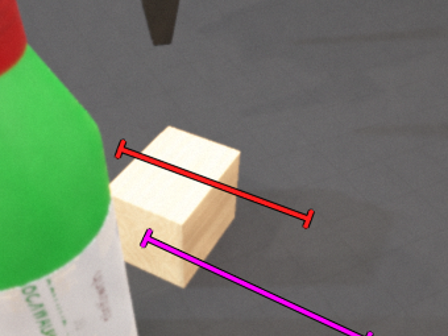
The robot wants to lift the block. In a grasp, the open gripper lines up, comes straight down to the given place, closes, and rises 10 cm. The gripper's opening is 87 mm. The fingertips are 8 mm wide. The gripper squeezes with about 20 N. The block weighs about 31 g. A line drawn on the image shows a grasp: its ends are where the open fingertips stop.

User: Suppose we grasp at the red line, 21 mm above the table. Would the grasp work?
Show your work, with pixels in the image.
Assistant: Open fingertips: (120, 149) and (308, 219)
Way in: clear.
The fingers overlap it by 16 mm from their tips.
Width at the pads: 32 mm
Once gripped, the pads press on it head-on.
Weight: about 31 g
Center of mass: (176, 205), 17 mm horizontally from the middle of where it's gripped
The pads can hold that.
Answer: Yes
